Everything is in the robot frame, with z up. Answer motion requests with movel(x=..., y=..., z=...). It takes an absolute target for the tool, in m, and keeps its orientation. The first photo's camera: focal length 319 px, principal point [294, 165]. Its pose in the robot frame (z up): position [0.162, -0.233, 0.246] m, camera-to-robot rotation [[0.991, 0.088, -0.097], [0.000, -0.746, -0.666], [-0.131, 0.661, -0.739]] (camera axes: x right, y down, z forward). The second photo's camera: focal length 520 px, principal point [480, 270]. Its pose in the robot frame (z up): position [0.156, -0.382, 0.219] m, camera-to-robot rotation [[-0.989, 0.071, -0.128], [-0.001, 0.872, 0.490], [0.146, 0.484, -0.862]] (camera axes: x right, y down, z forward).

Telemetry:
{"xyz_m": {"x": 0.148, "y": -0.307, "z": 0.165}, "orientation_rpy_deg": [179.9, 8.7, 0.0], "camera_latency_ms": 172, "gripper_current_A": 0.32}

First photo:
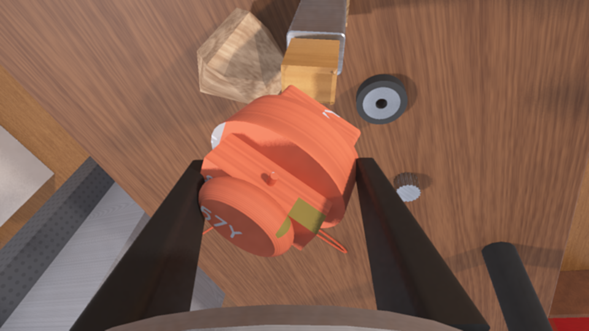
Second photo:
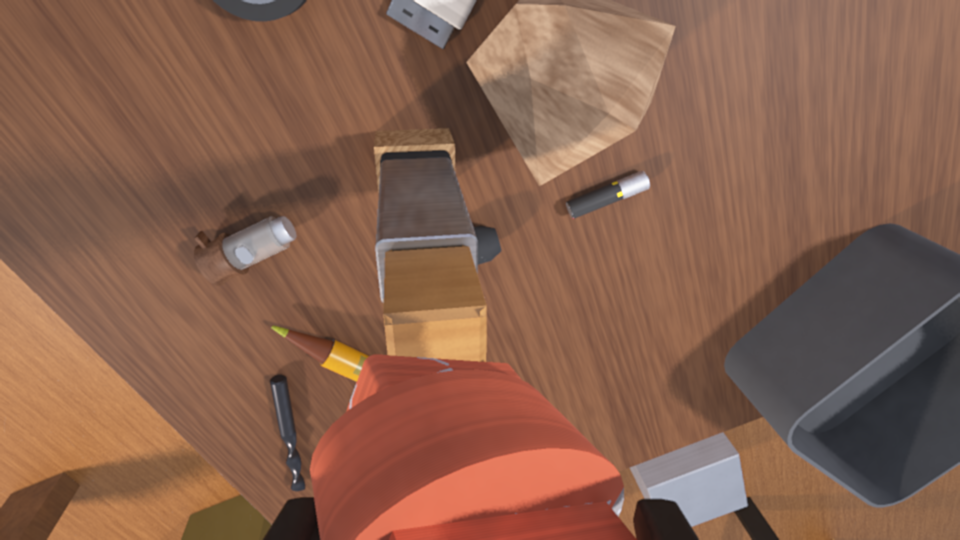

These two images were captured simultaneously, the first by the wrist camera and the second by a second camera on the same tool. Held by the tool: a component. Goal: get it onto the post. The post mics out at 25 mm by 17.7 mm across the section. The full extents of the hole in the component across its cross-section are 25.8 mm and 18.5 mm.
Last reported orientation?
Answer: [179.9, 8.7, 0.0]

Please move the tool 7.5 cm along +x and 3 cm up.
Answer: movel(x=0.223, y=-0.307, z=0.195)

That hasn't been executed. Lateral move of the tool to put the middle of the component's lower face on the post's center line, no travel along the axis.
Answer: movel(x=0.143, y=-0.303, z=0.165)
